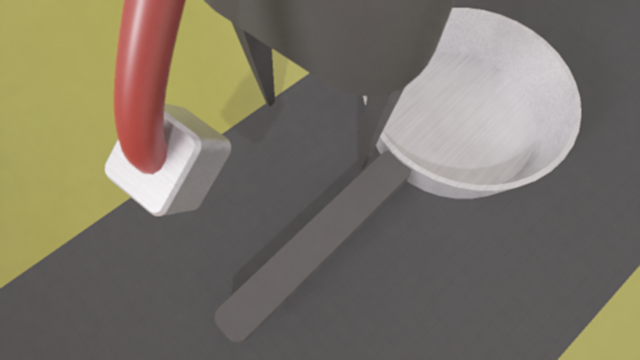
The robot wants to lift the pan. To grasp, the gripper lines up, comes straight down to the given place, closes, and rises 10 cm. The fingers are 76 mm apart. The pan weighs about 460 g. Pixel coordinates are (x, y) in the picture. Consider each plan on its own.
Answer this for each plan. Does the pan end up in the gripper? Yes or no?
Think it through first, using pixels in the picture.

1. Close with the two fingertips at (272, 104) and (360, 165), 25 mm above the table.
Way in: clear.
Between the pads: nothing. They close 16 mm to the side of it.
Answer: No

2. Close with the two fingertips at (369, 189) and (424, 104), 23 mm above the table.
Way in: a finger hits the pan at (375, 184).
Answer: No
